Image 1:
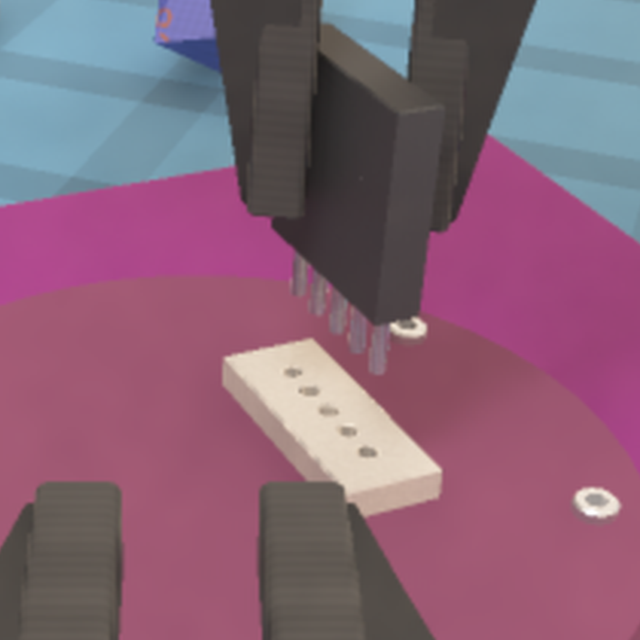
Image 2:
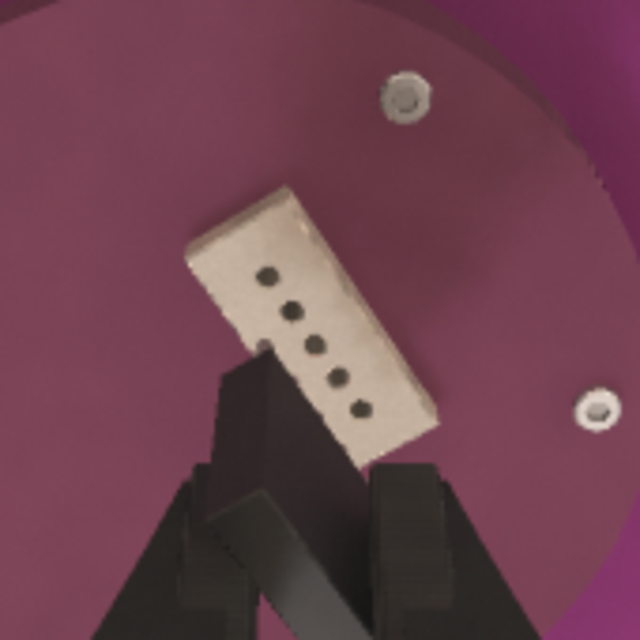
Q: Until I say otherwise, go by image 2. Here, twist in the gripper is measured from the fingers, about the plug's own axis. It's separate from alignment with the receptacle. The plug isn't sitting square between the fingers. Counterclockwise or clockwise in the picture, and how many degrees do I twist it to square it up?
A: Clockwise, 32°
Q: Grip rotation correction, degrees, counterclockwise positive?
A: -32°
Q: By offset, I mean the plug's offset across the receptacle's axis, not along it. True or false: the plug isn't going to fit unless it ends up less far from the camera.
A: True
